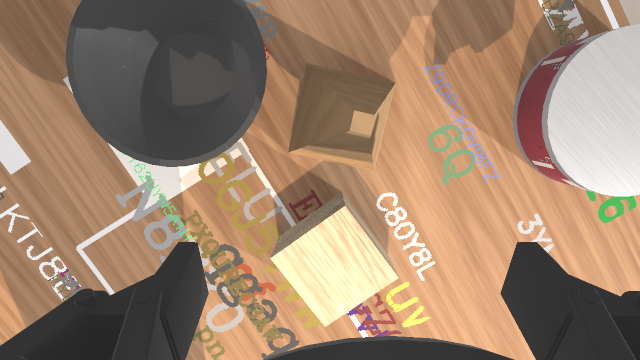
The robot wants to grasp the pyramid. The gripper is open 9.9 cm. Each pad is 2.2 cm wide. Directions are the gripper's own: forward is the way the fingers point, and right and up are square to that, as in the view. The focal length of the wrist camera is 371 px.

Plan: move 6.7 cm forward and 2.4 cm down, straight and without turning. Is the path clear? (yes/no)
yes

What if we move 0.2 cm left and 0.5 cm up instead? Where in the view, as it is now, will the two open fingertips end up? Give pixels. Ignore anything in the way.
(193, 257) and (504, 257)

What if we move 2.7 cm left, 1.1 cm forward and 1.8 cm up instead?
(123, 204) and (424, 204)

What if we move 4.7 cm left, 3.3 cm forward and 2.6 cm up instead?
(90, 154) and (358, 154)
